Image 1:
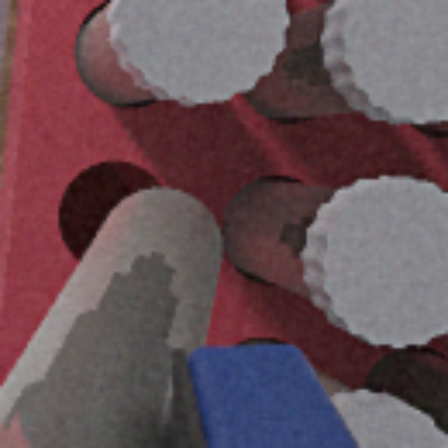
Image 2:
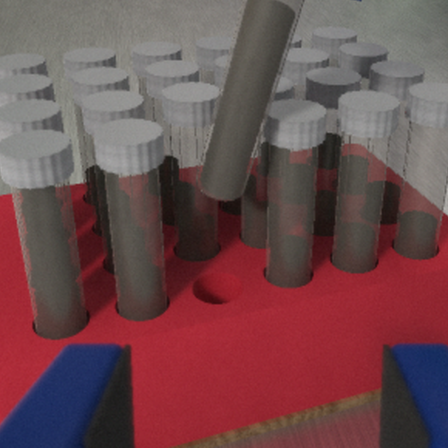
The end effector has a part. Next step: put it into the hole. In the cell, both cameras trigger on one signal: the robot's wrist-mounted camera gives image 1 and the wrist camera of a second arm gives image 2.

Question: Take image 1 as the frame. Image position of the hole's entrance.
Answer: (114, 217)
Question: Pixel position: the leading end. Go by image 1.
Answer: (161, 246)
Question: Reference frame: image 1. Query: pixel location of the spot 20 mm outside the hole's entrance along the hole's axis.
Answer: (133, 225)
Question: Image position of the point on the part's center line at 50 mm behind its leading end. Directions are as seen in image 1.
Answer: (107, 385)
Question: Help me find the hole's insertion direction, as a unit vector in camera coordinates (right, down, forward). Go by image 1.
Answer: [-0.07, 0.08, 0.99]
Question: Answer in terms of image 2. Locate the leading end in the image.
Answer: (219, 186)
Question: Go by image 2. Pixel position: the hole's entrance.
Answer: (218, 288)
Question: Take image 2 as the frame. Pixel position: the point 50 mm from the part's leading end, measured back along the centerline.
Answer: (264, 31)
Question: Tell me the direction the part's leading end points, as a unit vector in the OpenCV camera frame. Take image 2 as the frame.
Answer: [-0.26, 0.78, 0.58]
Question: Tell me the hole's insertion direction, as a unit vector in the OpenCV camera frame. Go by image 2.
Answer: [-0.01, 0.88, 0.47]
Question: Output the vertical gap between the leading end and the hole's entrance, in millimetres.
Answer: 35.0 mm
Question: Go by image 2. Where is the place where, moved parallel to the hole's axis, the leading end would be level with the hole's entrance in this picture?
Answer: (220, 284)
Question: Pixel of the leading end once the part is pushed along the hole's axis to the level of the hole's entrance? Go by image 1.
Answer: (123, 227)
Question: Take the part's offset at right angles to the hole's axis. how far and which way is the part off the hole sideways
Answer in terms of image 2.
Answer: 0.9 mm right
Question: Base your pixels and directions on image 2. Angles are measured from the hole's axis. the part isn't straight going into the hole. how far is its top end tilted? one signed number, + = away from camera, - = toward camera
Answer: -10°
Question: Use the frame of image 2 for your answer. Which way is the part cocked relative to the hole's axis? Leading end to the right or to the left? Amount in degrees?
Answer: left, 13 degrees
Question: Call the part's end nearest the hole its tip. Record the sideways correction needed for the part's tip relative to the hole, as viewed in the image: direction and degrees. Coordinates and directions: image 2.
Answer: Right, 13°
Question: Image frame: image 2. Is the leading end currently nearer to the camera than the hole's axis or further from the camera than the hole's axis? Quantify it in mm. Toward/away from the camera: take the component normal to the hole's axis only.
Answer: further, 1.8 mm
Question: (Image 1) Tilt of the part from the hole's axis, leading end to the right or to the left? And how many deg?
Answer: right, 14 degrees
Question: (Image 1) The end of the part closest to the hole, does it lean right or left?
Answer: It leans right.
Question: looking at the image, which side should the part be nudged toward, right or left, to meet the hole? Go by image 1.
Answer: left
